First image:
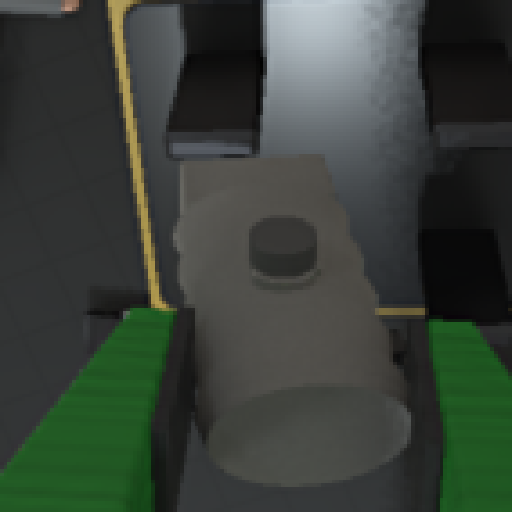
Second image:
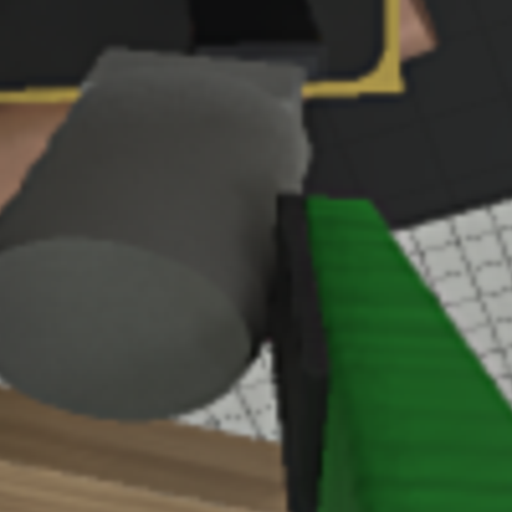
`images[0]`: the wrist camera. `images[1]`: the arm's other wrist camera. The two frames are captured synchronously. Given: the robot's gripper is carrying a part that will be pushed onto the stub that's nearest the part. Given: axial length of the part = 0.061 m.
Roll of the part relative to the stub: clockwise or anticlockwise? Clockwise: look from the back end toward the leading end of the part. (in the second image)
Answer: Clockwise
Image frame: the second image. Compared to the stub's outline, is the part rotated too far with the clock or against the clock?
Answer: with
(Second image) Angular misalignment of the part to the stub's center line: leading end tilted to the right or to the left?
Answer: Right
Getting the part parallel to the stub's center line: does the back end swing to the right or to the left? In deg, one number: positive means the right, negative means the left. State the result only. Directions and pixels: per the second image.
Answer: 10
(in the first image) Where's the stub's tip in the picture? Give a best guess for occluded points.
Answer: [210, 148]
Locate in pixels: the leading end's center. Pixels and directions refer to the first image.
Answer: [251, 188]
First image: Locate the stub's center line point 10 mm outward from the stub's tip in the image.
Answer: [206, 177]
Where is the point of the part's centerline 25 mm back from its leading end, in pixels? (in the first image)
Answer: [271, 272]
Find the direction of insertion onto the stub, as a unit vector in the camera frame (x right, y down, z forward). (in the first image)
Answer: [0.09, -0.51, 0.85]
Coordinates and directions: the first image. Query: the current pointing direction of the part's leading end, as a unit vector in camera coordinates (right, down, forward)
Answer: [-0.09, -0.49, 0.87]
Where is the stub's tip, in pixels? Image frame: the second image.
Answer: [260, 67]
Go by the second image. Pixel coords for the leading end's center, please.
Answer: [200, 105]
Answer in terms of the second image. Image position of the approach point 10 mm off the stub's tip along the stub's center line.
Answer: [266, 91]
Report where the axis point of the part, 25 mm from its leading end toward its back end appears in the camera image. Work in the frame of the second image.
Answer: [167, 180]
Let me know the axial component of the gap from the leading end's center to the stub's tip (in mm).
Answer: 14.6 mm
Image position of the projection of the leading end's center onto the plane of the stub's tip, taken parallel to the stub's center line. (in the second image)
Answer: [197, 71]
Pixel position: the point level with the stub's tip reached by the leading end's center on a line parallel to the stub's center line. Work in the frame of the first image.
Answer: [255, 146]
